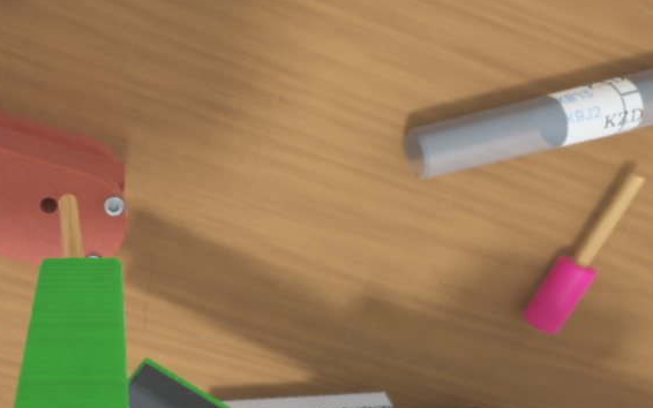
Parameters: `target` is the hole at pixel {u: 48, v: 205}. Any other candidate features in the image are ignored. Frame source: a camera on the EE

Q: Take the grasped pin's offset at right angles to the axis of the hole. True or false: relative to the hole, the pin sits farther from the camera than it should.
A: False
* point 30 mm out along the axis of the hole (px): [36, 266]
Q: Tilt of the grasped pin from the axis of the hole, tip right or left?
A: left
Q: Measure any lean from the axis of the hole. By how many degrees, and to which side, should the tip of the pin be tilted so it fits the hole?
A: 7° to the right
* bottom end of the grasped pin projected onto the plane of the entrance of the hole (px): [70, 185]
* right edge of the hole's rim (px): [57, 207]
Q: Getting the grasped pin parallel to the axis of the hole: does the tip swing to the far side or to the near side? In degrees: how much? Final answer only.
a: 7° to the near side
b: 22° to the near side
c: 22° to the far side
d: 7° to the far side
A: d
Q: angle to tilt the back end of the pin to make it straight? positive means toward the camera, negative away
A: +7°
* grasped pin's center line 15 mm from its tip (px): [71, 239]
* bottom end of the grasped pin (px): [67, 201]
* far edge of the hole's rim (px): [47, 213]
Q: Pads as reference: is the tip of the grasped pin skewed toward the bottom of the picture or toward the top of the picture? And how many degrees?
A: up, 8°
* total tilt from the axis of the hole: 10°
